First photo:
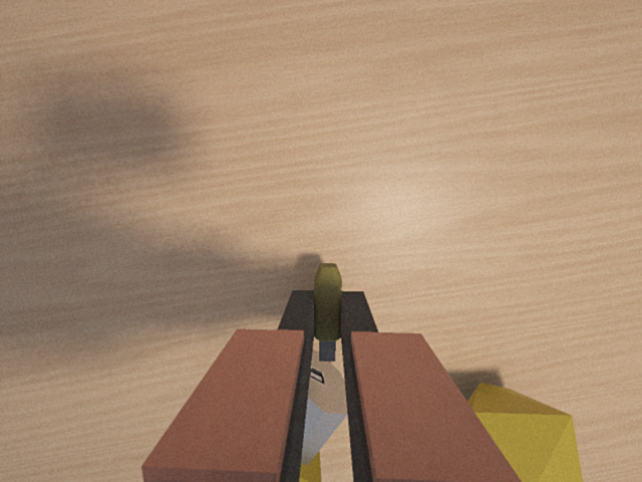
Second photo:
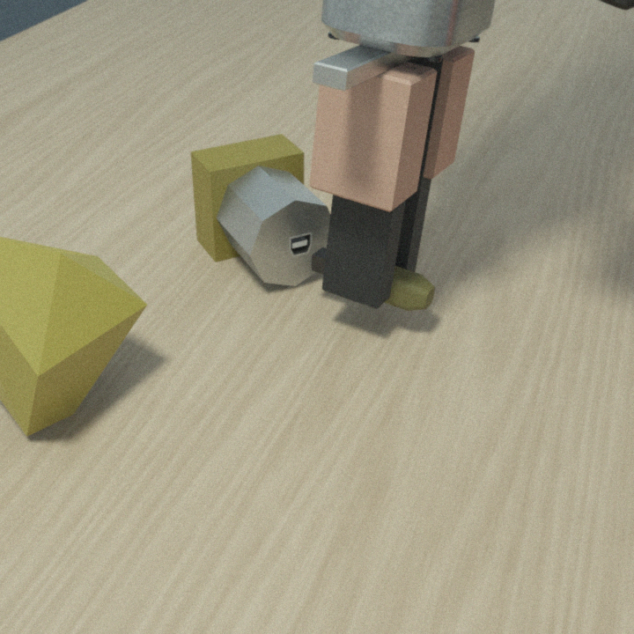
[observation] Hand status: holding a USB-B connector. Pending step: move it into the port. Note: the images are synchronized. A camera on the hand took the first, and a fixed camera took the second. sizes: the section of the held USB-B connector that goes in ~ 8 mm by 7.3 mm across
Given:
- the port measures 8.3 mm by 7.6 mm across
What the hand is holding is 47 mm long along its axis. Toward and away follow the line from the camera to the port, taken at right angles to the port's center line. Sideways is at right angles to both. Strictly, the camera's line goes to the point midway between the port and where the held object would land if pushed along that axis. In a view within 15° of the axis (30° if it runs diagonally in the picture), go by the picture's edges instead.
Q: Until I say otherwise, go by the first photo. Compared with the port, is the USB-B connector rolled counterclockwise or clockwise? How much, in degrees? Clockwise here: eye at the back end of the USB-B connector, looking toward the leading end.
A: clockwise, 7°
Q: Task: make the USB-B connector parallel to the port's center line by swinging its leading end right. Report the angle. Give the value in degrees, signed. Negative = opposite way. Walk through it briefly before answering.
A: Leading end at (327, 356)
30 mm back along its center line: (327, 299)
If it were straight, that would be at (362, 309)
The difference has a component of 33.1 px left
At about 2.18 px/mm, that's 33.1 / 2.18 = 15.2 mm
Its back end leans asin(15.2 / 30) = 30° that way, so its leading end points right
Answer: -30
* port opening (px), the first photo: (317, 375)
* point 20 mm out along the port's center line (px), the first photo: (340, 344)
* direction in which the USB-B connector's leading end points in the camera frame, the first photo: [0.00, 0.98, 0.18]
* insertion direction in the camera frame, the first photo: [-0.55, 0.82, 0.15]
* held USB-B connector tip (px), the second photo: (316, 259)
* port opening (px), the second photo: (300, 245)
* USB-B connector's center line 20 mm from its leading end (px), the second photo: (363, 275)
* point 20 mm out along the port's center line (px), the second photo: (325, 269)
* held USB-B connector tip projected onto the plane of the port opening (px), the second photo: (303, 246)
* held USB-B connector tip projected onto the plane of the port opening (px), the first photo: (315, 373)
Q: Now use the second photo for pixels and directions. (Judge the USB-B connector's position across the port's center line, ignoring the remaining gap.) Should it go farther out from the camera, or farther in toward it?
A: Farther in toward the camera, 1.3 mm.
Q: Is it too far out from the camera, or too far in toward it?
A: Too far out from the camera, 1.3 mm.
